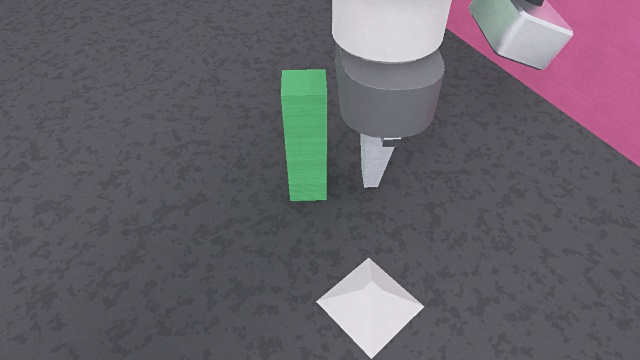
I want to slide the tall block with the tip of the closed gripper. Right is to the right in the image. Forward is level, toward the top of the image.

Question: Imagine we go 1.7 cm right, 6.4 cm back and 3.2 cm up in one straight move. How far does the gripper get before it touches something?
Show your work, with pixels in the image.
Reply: Path of the gripper's tip: [369, 179] to [415, 228]
Height above the table: 0.6 cm to 3.8 cm
Nothing is in the way.
Answer: All the way
